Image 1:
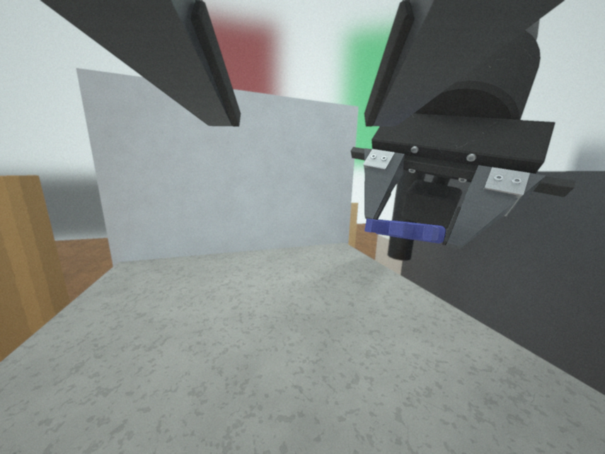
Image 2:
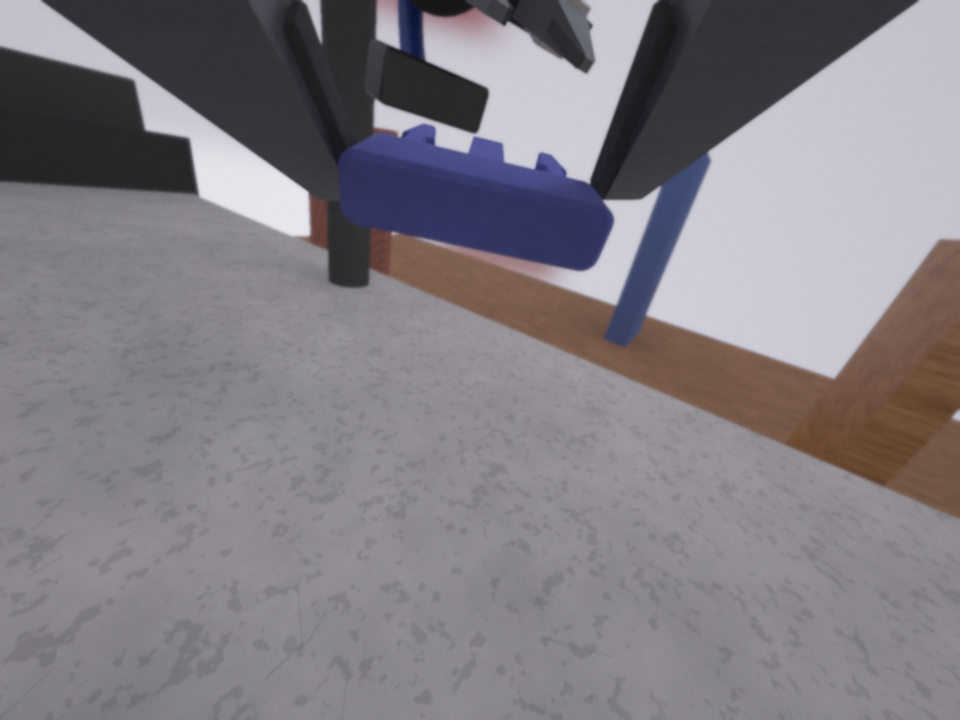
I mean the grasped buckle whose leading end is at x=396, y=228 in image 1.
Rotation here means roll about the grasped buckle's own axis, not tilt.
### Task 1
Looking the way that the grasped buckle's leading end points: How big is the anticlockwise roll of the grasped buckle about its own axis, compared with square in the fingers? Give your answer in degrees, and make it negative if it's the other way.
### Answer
-11.5
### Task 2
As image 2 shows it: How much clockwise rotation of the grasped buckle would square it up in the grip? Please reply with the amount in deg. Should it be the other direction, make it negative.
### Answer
-11.5
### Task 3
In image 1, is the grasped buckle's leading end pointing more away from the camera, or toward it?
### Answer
Toward
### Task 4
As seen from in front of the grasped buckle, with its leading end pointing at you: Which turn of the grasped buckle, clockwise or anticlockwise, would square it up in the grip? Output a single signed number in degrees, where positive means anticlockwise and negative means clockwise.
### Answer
-11.5
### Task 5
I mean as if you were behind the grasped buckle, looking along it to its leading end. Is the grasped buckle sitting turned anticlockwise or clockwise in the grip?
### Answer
Clockwise
